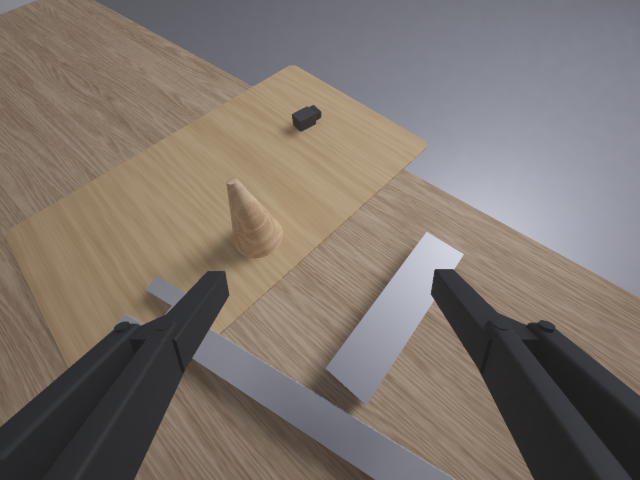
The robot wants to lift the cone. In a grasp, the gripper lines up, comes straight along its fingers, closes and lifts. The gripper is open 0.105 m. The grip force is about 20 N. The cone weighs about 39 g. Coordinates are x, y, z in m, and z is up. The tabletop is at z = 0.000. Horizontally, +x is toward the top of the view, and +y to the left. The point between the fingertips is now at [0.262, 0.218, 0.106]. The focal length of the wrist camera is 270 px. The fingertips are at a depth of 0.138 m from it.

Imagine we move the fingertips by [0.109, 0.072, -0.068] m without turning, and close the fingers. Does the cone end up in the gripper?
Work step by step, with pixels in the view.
Open fingertips: [194, 195] and [306, 193]
Their height above the table: 0.039 m
Way in: clear.
The fingers overlap it by 0.044 m from their tips.
Width at the pads: 0.025 m
Once gripped, the pads press on it about 20° from head-on.
Weight: about 39 g
Center of mass: [252, 223]
The pads can hold that.
Answer: Yes.

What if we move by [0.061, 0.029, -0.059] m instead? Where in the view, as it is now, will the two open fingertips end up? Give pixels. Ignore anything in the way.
[228, 235] and [356, 234]

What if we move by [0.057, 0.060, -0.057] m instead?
[189, 239] and [319, 237]

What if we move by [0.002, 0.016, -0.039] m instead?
[223, 300] and [385, 299]

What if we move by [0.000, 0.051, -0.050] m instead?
[178, 307] and [330, 307]
